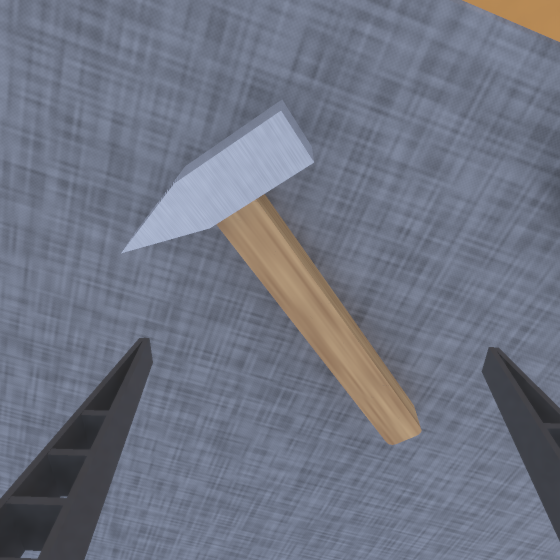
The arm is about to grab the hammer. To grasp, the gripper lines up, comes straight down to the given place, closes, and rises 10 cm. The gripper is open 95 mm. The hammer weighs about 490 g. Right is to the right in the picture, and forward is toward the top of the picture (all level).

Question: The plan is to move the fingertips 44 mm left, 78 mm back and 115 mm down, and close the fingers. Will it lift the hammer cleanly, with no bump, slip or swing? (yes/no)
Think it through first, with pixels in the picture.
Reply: Open fingertips: [142, 332] and [309, 336]
Their height above the table: 14 mm
Way in: a finger hits the hammer at [315, 337].
Answer: no

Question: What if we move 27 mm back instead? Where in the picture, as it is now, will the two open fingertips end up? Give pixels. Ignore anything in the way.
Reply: [162, 419] and [466, 428]

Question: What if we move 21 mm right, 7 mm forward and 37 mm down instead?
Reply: [237, 266] and [514, 273]

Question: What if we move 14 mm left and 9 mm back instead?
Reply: [107, 373] and [430, 382]

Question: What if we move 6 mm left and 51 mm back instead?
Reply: [152, 471] and [433, 479]

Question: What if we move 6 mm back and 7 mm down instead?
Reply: [159, 351] and [473, 359]

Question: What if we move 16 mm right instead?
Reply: [208, 351] and [543, 360]

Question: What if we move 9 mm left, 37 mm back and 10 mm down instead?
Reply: [146, 418] and [426, 426]

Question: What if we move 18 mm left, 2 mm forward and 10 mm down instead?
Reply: [98, 323] and [414, 331]
